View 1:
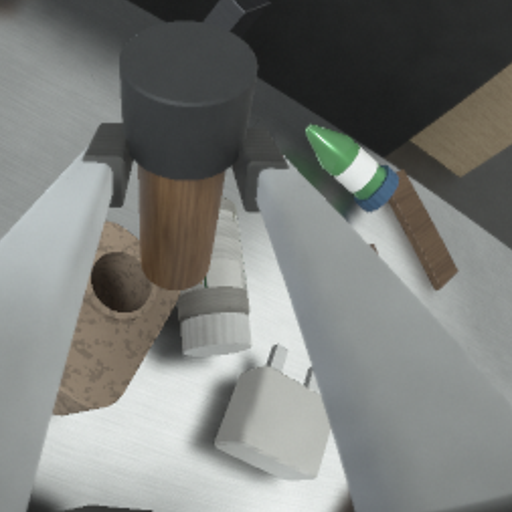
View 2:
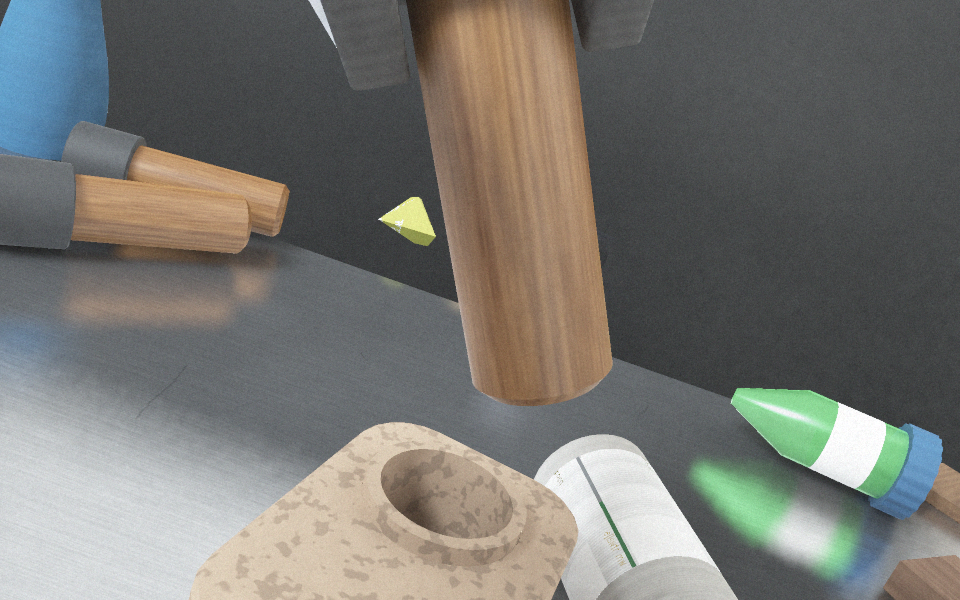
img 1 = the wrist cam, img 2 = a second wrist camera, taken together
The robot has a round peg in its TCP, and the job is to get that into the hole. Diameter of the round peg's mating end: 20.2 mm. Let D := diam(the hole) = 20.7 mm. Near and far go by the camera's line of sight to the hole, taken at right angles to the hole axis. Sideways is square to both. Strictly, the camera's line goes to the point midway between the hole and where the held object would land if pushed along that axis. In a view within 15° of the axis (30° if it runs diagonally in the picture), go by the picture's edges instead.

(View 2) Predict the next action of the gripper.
Swing the round peg's back end 27° to the right, pivoting on its tip. Shift the round peg 7.5 mm to the left and 3.2 mm nearer to the camera. Then slide it straight in.
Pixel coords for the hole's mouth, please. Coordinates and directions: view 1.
(121, 281)
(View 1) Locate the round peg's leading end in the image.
(175, 263)
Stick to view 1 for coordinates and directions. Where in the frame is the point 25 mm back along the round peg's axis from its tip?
(178, 213)
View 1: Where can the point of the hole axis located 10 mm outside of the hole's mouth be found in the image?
(134, 272)
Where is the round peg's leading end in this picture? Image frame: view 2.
(543, 381)
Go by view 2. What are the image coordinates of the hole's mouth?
(447, 490)
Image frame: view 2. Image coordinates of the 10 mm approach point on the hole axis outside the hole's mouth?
(467, 435)
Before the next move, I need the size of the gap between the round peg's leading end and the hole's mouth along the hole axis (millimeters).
21.1
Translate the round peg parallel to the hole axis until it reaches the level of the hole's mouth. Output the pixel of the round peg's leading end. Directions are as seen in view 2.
(497, 497)
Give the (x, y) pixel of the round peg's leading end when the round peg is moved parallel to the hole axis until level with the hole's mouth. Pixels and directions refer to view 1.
(144, 284)
